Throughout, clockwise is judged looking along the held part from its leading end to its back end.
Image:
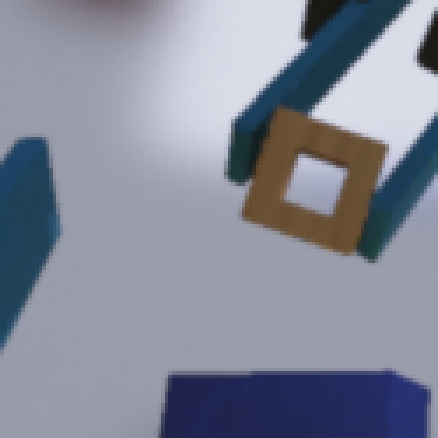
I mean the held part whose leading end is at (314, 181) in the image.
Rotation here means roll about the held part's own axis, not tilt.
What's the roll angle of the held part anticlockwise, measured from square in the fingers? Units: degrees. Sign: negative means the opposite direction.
+11
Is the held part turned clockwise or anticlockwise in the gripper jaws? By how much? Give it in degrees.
11 deg anticlockwise
